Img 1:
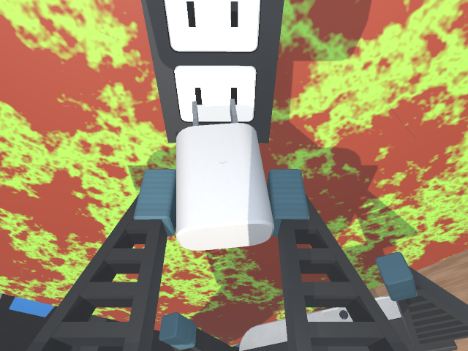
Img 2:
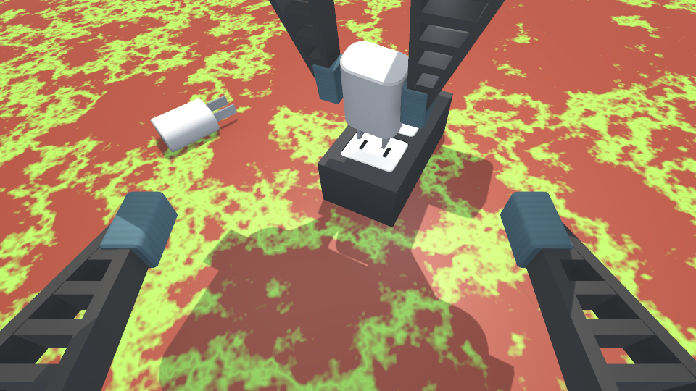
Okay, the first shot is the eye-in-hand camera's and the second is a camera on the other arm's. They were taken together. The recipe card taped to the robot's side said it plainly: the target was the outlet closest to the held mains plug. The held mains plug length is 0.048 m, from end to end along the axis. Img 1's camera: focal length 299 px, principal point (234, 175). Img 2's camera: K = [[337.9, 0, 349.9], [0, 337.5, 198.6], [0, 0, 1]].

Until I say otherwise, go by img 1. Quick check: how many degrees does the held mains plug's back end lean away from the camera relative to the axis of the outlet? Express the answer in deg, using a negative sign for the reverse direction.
12
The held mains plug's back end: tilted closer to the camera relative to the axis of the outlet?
No
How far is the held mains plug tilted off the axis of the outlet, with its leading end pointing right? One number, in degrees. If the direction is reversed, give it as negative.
-7
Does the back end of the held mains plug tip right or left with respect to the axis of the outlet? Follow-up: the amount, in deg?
Right, 7 deg
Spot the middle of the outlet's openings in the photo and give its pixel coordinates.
(216, 96)
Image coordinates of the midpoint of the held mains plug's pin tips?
(213, 106)
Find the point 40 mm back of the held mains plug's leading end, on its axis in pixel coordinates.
(223, 210)
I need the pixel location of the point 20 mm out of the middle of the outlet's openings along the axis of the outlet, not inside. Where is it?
(213, 129)
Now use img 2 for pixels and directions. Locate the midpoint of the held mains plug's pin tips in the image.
(373, 139)
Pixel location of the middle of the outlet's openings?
(374, 148)
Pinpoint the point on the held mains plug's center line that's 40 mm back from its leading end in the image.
(375, 78)
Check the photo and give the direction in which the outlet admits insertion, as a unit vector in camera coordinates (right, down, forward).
[0.04, 0.62, 0.79]
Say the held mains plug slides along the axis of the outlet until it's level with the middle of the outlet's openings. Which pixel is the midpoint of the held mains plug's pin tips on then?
(373, 148)
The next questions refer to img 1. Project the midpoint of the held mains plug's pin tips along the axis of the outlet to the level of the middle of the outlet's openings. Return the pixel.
(214, 97)
